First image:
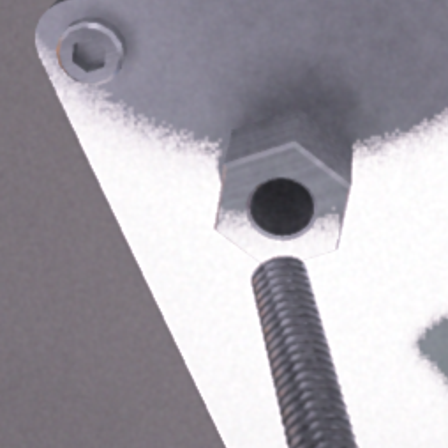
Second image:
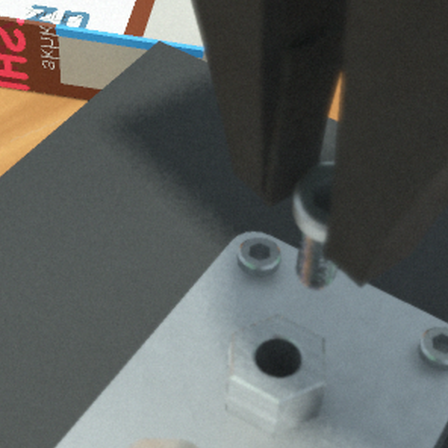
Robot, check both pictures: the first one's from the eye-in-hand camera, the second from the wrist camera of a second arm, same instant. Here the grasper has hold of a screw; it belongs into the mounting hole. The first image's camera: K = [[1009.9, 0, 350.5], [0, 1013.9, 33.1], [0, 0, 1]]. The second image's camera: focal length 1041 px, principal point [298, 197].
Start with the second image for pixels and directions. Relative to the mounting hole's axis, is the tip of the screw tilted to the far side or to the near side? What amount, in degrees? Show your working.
Tip at [315, 271]
20 mm back along its center line: [328, 213]
If it were straight, that would be at [339, 152]
The difference has a component of 51.2 px to the near side
At about 6.5 px/mm, that's 51.2 / 6.5 = 7.9 mm
Its rear end leans asin(7.9 / 20) = 23° that way, so its tip points to the far side
So: far side, 23°

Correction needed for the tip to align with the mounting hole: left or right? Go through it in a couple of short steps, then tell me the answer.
Tip at [315, 271], mounting hole at [278, 356]
Gap along the axis ≈ 15.9 mm
Pushed straight in, it lands at [300, 348]
Its miss has a component of 19.7 px right
Scale that way ≈ 7.54 px/mm
Offset = 19.7 / 7.54 = 2.6 mm
So: left

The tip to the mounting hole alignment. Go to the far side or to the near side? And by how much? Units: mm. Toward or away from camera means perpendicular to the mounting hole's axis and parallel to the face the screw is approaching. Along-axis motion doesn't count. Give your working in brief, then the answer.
The second image: tip at [315, 271], mounting hole at [278, 356]
The first image: tip at [278, 273], mounting hole at [281, 209]
Let g be the gap along the axis, d the offset away from the second image's camera, and s the offset to the right in the second image
s ≈ 2.6 mm
In the second image it looks 10.9 mm out along the axis: 0.59 g + 0.81 d - 0.01 s = 10.9
In the first image it looks 5.1 mm out along the axis: 0.49 g - 0.59 d - 0.64 s = 5.1
Solving: g = 16.0 mm, d = 1.8 mm
So: near side, 1.8 mm
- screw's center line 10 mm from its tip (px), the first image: [305, 378]
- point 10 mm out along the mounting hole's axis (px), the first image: [274, 266]
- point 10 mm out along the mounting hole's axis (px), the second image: [287, 309]
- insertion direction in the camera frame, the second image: [-0.12, 0.70, 0.71]
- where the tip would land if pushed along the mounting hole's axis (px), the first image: [289, 181]

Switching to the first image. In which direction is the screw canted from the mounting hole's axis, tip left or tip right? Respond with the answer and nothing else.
left
